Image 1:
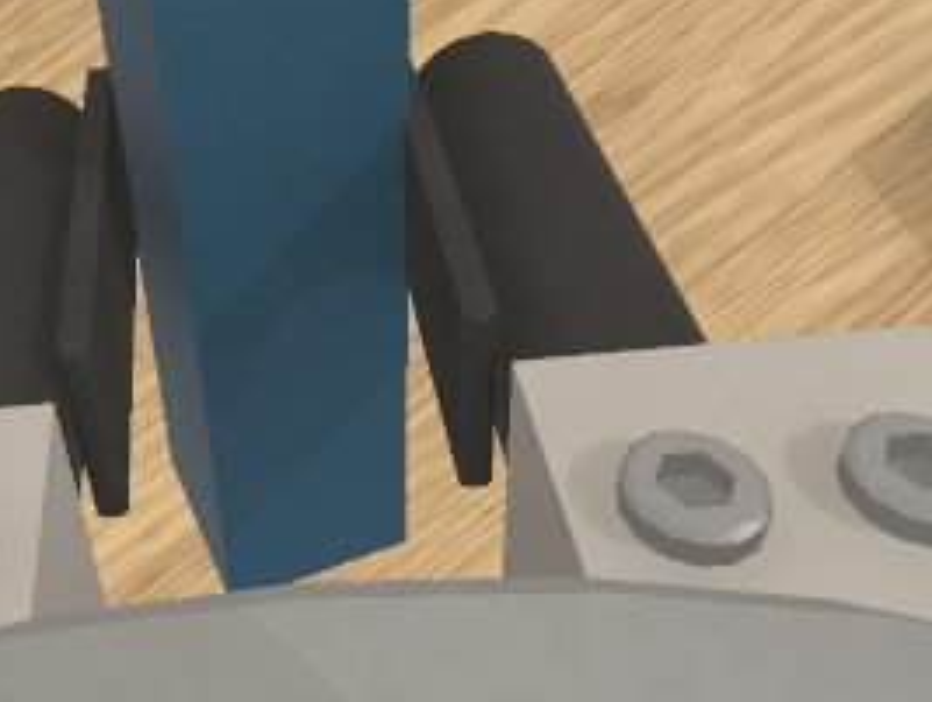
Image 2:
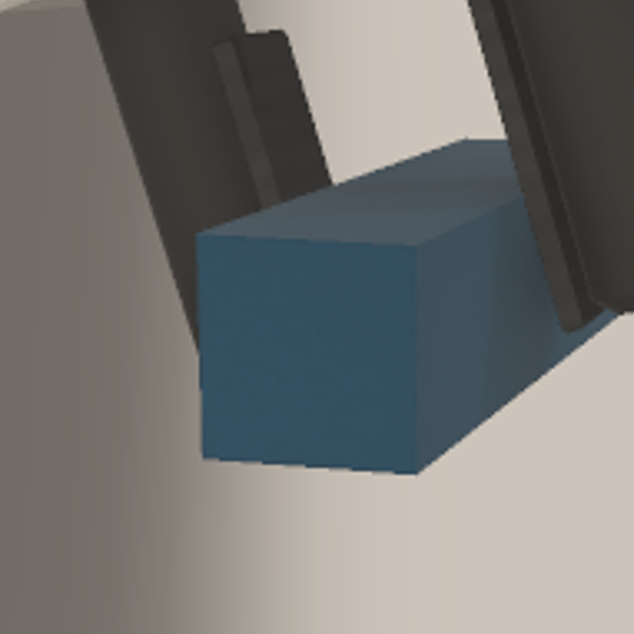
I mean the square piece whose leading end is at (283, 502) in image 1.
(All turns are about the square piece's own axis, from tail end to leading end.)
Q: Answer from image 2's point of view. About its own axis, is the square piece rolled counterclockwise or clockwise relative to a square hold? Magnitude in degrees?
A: clockwise, 18 degrees

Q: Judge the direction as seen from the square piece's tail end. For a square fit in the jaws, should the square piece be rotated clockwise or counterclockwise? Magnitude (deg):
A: clockwise, 18 degrees

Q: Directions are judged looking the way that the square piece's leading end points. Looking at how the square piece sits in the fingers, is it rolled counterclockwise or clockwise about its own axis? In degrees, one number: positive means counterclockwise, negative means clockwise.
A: +18

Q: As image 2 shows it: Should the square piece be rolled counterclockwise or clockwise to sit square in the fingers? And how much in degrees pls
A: counterclockwise, 18 degrees
